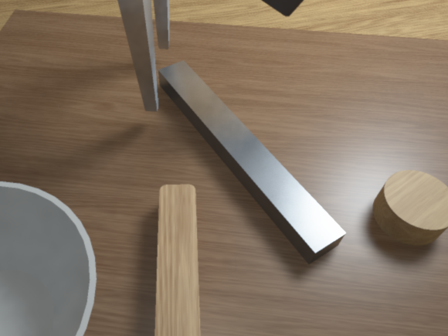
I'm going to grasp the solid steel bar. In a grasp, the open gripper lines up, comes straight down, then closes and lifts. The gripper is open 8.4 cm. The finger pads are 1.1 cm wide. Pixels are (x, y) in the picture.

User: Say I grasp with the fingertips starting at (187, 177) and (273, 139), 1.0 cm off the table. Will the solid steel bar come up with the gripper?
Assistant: Yes.
